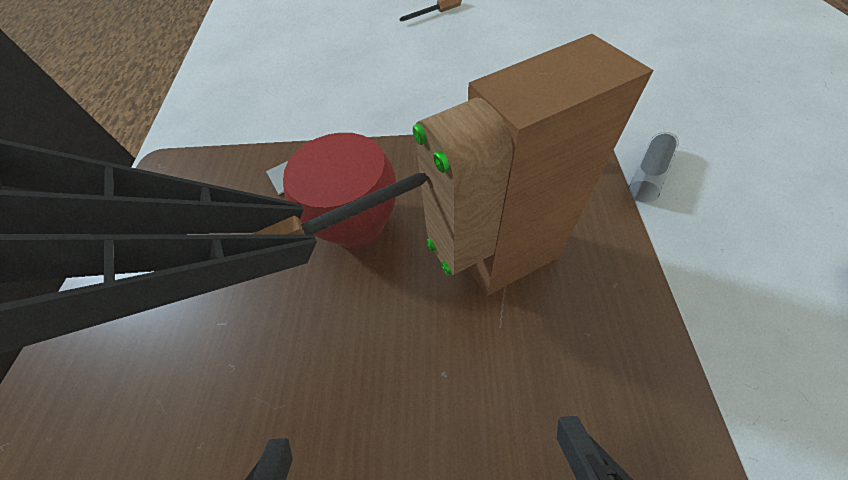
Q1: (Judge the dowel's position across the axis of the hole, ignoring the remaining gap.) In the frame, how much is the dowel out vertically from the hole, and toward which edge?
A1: 2.7 mm, toward the top edge
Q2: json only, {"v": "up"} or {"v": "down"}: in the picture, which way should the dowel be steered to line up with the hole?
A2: {"v": "down"}
